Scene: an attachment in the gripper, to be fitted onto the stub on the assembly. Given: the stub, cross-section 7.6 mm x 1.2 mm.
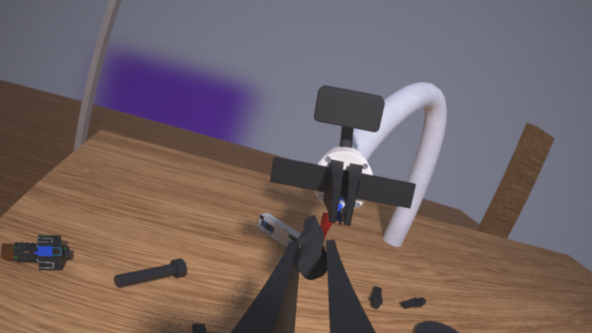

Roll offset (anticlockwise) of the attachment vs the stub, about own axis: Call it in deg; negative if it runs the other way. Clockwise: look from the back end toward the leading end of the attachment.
35
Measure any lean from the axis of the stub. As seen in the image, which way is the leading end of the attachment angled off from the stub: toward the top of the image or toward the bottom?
top
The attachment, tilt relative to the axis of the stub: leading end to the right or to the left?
Left
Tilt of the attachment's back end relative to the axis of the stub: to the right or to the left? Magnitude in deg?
Right, 3°
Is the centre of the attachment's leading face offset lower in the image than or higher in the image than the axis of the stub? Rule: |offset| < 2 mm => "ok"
Lower
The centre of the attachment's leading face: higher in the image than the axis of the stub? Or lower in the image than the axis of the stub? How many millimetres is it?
Lower, 4.4 mm
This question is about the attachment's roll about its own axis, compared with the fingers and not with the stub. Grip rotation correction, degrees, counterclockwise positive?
-22°
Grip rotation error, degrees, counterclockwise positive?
+22°
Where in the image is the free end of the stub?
x=341, y=218
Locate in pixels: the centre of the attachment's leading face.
x=314, y=226
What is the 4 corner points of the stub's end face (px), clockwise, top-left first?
x=341, y=212, x=343, y=212, x=341, y=225, x=339, y=225
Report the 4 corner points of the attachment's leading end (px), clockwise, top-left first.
x=304, y=219, x=314, y=214, x=324, y=234, x=313, y=238
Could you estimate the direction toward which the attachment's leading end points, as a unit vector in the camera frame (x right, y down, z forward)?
[-0.02, -0.21, 0.98]
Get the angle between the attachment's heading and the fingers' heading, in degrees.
0°
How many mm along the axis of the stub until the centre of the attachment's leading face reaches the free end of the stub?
Hard to tell from nearly end-on: about 0 to 17 mm. A look from the side would help.
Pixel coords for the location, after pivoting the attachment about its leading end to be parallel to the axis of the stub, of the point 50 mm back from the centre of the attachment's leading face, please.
x=306, y=248
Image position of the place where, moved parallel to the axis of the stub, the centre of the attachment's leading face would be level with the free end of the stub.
x=314, y=226
